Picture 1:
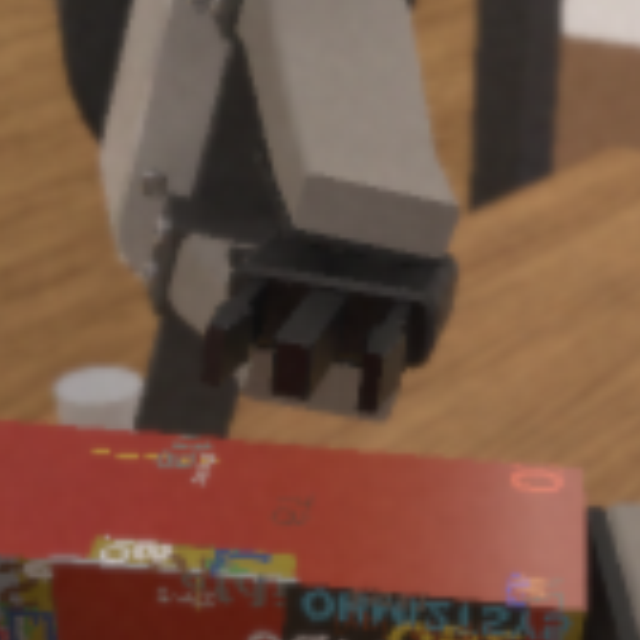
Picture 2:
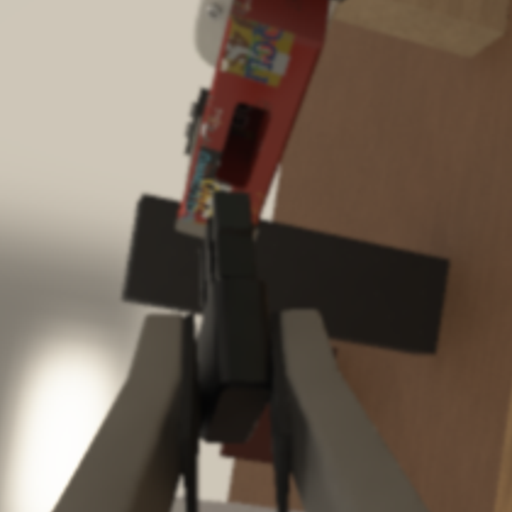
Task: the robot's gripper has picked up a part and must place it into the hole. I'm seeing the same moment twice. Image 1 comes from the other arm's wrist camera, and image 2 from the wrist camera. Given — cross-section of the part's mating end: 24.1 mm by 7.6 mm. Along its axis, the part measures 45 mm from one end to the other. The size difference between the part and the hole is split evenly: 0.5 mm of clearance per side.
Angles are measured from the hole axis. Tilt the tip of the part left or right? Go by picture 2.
Right

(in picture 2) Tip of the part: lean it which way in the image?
Right

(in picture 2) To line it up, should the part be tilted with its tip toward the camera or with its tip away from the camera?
Tilt it 7° with its tip away from the camera.

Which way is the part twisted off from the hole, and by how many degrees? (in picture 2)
Counterclockwise, 3°

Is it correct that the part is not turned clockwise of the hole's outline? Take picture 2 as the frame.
Yes

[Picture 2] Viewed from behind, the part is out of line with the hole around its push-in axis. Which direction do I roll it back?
Clockwise

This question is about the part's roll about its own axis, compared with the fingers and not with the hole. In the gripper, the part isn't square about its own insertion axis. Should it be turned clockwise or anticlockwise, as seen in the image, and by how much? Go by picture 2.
anticlockwise, 10°

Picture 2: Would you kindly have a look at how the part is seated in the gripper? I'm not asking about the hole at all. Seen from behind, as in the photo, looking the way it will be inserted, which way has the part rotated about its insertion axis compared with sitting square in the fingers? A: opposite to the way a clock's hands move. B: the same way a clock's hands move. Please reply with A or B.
B

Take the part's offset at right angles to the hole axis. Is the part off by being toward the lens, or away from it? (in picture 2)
Toward the lens, 3.5 mm.

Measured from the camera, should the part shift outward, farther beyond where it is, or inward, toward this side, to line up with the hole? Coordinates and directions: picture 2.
Outward
